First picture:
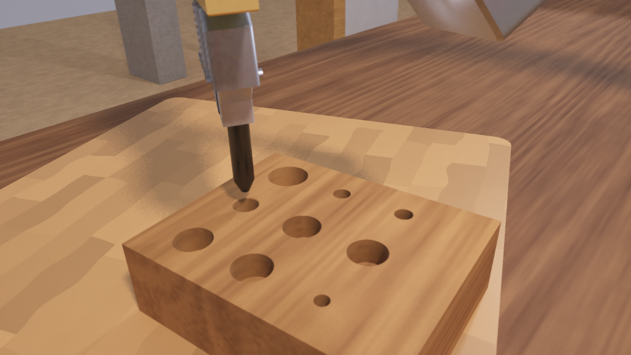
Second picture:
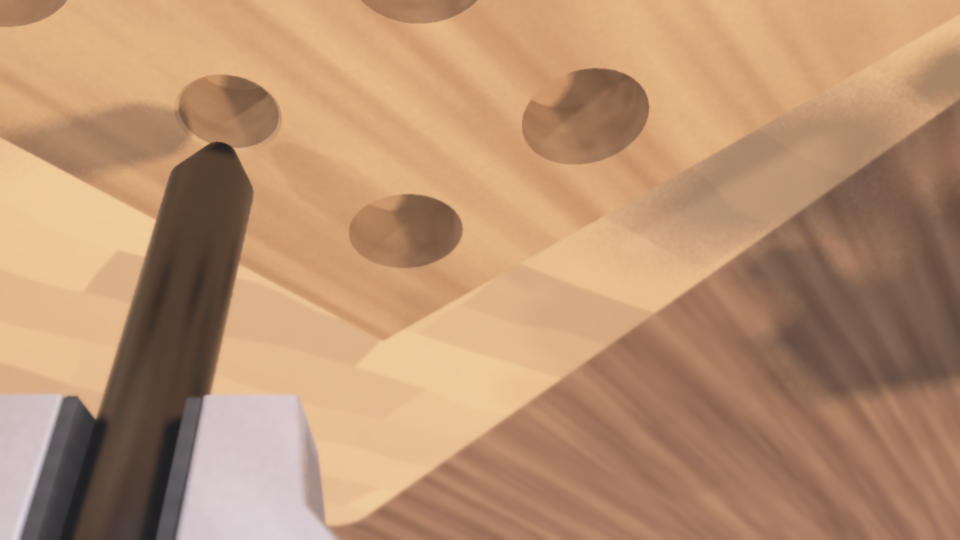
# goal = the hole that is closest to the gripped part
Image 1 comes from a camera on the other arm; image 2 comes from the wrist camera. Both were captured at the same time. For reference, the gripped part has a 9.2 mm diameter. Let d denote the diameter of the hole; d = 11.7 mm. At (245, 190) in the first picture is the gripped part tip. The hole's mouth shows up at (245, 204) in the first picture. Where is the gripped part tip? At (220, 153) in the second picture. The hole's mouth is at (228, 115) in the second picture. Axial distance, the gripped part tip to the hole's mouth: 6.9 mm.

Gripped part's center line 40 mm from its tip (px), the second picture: (136, 478)
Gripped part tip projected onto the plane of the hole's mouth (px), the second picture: (225, 112)
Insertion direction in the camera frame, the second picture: [-0.09, -0.79, 0.61]
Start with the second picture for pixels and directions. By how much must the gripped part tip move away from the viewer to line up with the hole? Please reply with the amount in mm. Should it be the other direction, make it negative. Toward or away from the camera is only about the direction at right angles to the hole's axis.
0.4
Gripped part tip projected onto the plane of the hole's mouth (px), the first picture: (246, 204)
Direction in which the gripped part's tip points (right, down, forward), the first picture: [0.04, 0.91, 0.41]
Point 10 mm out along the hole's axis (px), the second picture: (221, 175)
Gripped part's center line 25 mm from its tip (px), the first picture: (239, 136)
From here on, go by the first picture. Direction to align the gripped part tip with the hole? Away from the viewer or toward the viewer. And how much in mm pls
Toward, 0.3 mm
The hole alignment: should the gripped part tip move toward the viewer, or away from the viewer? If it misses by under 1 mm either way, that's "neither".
neither
